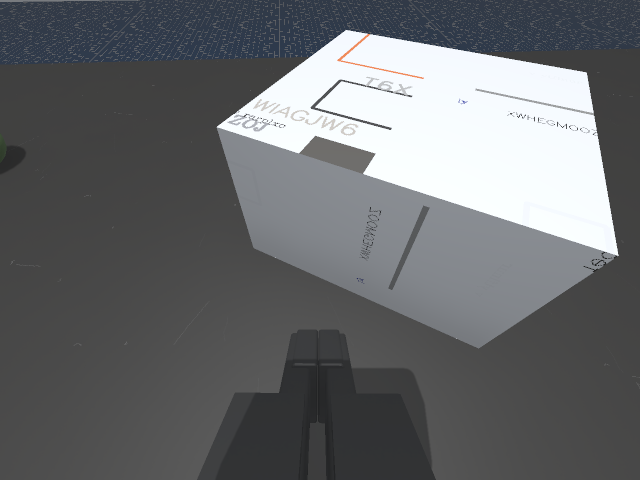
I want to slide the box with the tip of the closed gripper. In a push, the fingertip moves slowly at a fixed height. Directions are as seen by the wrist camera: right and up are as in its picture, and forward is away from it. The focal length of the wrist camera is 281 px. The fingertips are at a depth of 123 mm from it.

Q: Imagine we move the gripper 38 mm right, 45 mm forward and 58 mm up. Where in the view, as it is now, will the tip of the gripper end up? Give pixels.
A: [382, 225]

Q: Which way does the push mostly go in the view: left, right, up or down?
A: up

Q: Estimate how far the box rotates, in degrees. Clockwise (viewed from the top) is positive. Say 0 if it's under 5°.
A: 0
